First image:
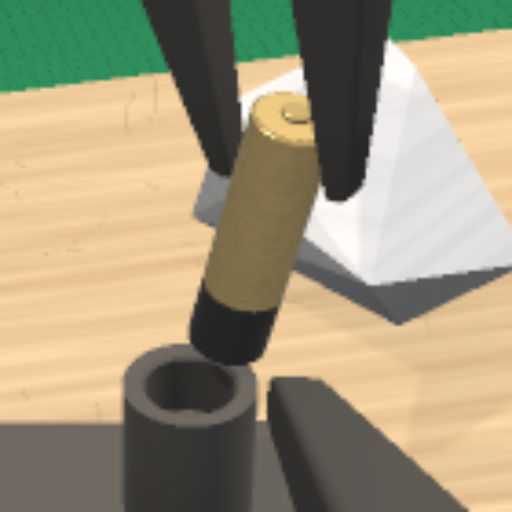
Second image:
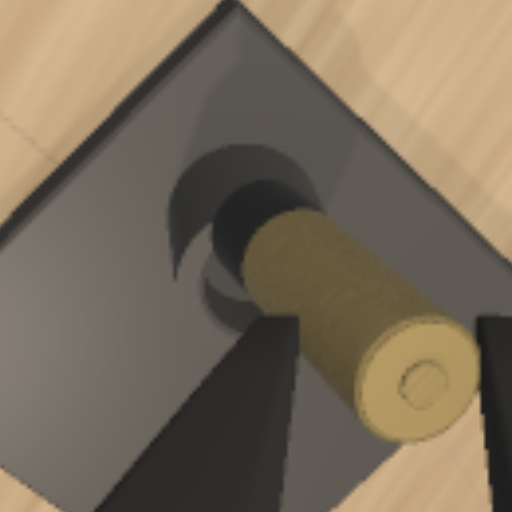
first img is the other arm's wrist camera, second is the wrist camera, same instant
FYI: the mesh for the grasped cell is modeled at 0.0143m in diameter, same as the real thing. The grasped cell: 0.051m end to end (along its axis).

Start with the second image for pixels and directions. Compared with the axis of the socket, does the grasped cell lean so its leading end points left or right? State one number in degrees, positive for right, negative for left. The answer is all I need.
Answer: -13
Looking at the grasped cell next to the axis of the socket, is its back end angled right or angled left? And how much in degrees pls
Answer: Right, 13°
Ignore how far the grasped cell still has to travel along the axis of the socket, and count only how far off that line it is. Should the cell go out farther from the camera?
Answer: Yes
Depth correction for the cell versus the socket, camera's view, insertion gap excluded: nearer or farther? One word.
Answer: farther
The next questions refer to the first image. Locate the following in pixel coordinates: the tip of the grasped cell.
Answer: (226, 339)
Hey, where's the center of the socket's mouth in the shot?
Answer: (189, 383)
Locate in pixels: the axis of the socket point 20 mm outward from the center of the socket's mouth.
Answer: (191, 291)
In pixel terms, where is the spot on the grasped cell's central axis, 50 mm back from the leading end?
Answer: (295, 116)
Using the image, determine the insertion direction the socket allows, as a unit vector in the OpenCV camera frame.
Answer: [0.07, 0.82, 0.56]
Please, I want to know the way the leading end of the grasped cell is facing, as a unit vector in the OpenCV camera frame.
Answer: [-0.10, 0.73, 0.67]
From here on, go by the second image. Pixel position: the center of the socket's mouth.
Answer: (262, 285)
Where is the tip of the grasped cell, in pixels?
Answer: (262, 229)
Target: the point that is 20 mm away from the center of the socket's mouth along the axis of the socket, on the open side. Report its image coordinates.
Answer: (279, 349)
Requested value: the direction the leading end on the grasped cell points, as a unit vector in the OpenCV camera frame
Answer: [-0.39, -0.32, 0.86]
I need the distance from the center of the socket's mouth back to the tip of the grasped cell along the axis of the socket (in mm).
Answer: 4 mm
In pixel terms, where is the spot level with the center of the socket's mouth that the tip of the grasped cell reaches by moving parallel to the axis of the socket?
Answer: (258, 218)
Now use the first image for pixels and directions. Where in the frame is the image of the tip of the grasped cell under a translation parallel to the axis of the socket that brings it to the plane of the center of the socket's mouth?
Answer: (225, 357)
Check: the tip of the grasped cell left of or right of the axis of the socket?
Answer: Right
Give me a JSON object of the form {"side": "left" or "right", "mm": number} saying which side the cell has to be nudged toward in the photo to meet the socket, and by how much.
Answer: {"side": "left", "mm": 6}
